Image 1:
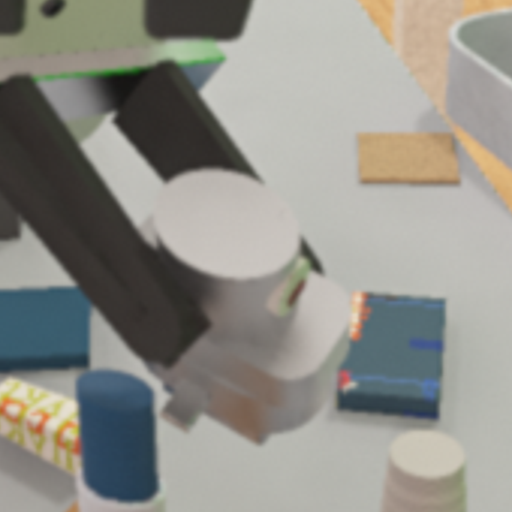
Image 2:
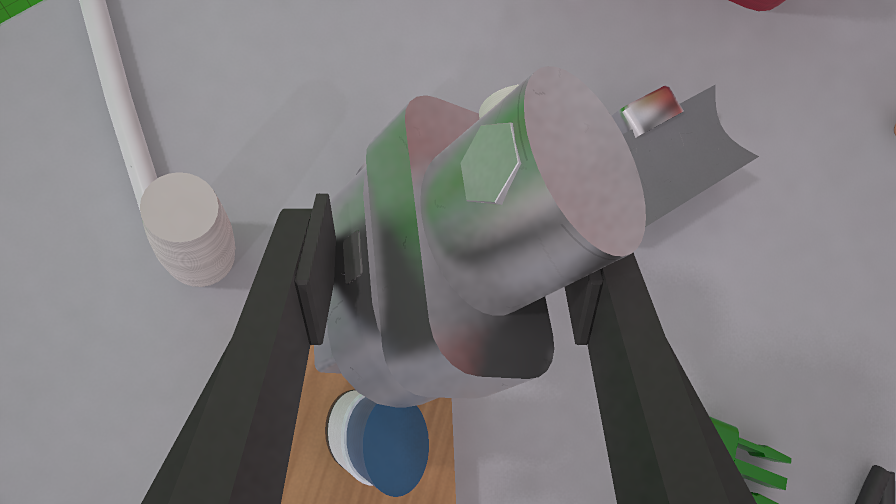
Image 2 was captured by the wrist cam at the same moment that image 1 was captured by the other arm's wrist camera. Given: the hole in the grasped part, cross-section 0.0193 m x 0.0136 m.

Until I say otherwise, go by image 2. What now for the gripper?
Tilt the grasped part's back end 21° to the left and 13° toward the bottom of the picture, pivoting on its leading end. Move the grasped part 9 mm to the right and 23 mm toward the bottom of the picture. Then guide it straight on.
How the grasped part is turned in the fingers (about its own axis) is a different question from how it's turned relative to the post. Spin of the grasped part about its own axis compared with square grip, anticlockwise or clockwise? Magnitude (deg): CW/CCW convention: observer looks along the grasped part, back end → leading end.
Anticlockwise, 9°
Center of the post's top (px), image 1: (114, 389)
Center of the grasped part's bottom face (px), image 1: (235, 384)
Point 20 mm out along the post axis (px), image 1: (109, 304)
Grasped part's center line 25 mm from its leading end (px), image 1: (231, 316)
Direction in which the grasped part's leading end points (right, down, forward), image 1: [0.08, 0.62, 0.78]
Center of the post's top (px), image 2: (396, 444)
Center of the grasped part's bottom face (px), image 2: (356, 310)
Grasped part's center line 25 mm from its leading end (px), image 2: (440, 254)
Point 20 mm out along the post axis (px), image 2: (423, 454)
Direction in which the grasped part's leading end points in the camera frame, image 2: [-0.60, 0.40, 0.69]
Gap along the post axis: 6 mm
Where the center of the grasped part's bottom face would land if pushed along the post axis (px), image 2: (352, 314)
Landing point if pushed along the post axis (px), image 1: (235, 407)
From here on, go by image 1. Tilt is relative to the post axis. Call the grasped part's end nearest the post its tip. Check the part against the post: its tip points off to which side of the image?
Right
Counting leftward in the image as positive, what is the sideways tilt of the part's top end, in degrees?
2°
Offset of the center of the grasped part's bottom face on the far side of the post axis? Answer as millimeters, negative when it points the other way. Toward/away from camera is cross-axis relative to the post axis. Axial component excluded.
-8
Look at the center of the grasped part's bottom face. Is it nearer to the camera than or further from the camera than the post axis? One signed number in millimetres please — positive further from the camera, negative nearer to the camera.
-8
